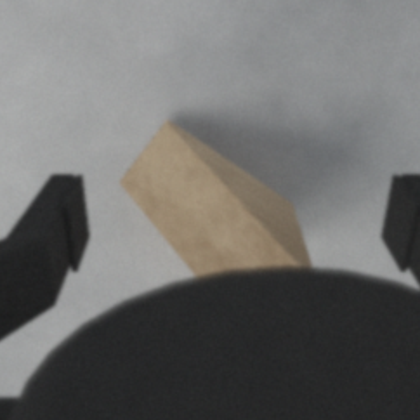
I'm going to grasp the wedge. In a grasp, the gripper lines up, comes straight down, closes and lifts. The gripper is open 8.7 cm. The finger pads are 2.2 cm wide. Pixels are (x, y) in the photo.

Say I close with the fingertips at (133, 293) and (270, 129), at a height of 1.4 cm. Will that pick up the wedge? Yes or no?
Yes
